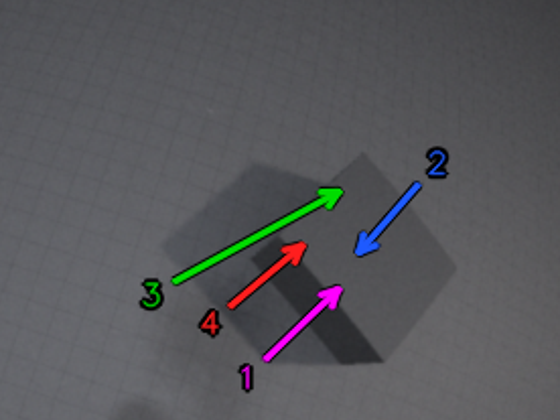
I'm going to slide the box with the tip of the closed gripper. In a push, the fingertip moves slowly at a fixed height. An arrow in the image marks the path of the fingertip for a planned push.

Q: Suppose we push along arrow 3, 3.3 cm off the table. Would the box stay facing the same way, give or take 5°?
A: No.
